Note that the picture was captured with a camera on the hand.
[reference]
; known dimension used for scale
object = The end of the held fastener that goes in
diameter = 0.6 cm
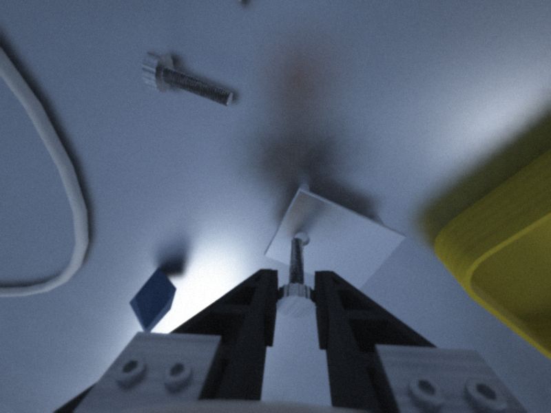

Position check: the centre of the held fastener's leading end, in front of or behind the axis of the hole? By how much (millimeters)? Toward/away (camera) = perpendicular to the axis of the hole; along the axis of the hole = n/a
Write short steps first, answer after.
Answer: Leading end at [297, 241], hole at [301, 239]
Gap along the axis ≈ 1.8 mm
Pushed straight in, it lands at [297, 239]
Its miss has a component of 0.2 px away from the viewer
Scale that way ≈ 1.77 px/mm
Offset = 0.2 / 1.77 = 0.1 mm
So: 0.1 mm behind

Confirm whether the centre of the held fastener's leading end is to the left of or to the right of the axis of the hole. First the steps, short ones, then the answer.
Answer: Leading end at [297, 241], hole at [301, 239]
Gap along the axis ≈ 1.8 mm
Pushed straight in, it lands at [297, 239]
Its miss has a component of 4.5 px to the left
Scale that way ≈ 2.16 px/mm
Offset = 4.5 / 2.16 = 2.1 mm
So: Left

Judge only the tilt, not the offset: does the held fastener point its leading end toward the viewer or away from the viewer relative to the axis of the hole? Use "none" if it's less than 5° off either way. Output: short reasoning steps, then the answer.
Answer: If it were straight, the held fastener would be seen about 36° from end-on
It's seen about 45° from end-on
Its back end leans 45 - 36 = 9° away from the viewer, so its leading end points toward the viewer
So: Toward
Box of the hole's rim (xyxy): [294, 233, 308, 245]
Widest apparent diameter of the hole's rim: 15 px
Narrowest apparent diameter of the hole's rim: 12 px
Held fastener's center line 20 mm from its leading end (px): [296, 278]
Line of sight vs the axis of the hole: 35°
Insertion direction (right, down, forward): [0.08, -0.46, 0.88]
